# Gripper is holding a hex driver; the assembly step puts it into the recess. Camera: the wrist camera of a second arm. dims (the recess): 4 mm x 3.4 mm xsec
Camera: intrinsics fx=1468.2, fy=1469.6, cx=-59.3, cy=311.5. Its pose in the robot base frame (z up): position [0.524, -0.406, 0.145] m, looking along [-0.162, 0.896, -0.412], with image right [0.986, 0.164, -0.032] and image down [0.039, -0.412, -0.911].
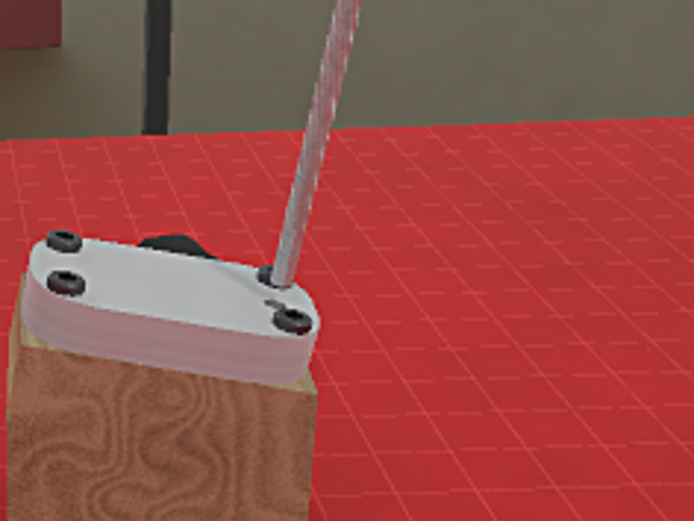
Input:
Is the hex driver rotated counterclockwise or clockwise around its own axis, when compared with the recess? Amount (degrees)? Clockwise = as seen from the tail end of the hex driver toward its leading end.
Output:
Unclear from this view: somewhere between 31.0° clockwise and 28.0° counterclockwise. I'd look again from closer, or from another side.
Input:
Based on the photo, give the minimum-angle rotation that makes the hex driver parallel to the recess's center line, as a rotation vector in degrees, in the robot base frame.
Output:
[3, 1, -1]
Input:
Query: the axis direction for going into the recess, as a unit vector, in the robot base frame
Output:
[-0.19, -0.02, -0.98]
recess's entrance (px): (274, 304)
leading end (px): (280, 284)
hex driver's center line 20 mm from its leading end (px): (308, 168)
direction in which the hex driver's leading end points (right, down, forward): [-0.14, 0.92, 0.36]
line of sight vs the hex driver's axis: 72.2°
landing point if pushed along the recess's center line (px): (276, 300)
